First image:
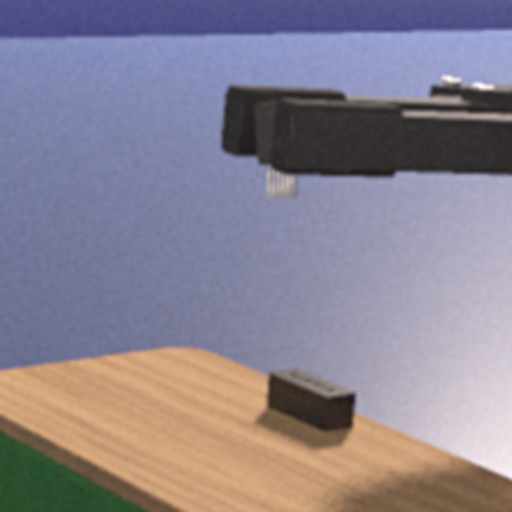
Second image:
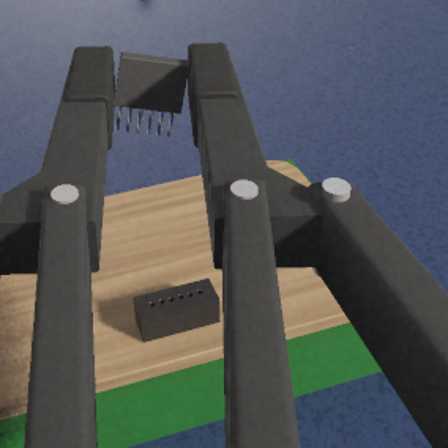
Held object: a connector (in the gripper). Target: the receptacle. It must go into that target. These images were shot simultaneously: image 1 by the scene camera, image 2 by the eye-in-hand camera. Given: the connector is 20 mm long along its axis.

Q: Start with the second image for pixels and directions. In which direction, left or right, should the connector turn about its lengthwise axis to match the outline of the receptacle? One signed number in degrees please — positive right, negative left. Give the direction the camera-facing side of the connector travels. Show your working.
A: Across its leading end, its midline runs from (116, 129) to (170, 136)
Matched to the receptacle, that would run from (116, 132) to (168, 132)
So it's rolled about 15° left
Answer: 15
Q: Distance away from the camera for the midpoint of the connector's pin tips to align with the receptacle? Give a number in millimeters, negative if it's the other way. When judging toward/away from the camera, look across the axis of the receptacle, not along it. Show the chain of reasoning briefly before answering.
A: The second image: leading end at (143, 132), receptacle at (175, 297)
The first image: leading end at (282, 198), receptacle at (312, 382)
Let g be the gap along the axis, d the offset away from the second image's camera, and s the offset to the right in the second image
s ≈ -4.8 mm
In the second image it looks 39.1 mm out along the axis: 0.72 g + 0.69 d + 0.01 s = 39.1
In the first image it looks 37.6 mm out along the axis: 0.96 g - 0.12 d + 0.25 s = 37.6
Solving: g = 42.0 mm, d = 12.9 mm
Answer: -12.9
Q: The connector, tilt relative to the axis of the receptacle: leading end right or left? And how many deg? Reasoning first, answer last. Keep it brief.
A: Leading end at (143, 132)
10 mm back along its center line: (149, 96)
If it were straight, that would be at (140, 96)
The difference has a component of 9.1 px right
At about 4.18 px/mm, that's 9.1 / 4.18 = 2.2 mm
Its rear end leans asin(2.2 / 10) = 13° that way, so its leading end points left
Answer: Left, 13 degrees
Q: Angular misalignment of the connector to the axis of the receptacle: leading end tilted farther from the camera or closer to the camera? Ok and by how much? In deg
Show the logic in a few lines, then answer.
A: If it were straight, the connector would be seen about 59° from end-on
It's seen about 62° from end-on
Its rear end leans 62 - 59 = 3° farther from the camera, so its leading end points closer to the camera
Answer: Closer, 3 degrees
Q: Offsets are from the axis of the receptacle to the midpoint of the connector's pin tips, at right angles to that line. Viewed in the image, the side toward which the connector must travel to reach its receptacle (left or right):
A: Right
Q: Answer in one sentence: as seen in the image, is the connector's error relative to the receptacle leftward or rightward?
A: Its error is leftward.
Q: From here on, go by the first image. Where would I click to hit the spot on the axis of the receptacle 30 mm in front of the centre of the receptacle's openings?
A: (323, 247)
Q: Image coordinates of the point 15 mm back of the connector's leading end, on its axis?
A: (278, 125)
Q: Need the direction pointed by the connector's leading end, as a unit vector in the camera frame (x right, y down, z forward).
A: [0.08, 0.98, 0.16]
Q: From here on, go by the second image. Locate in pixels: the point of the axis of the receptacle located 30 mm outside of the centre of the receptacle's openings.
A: (168, 202)
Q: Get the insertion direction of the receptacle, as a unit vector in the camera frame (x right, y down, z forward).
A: [0.08, 0.90, 0.43]
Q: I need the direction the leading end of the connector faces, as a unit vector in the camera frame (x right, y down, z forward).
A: [-0.14, 0.91, 0.39]
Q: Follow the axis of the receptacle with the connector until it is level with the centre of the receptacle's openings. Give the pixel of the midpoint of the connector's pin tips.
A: (154, 265)
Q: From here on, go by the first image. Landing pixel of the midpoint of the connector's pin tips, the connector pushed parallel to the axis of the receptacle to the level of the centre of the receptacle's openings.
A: (267, 391)
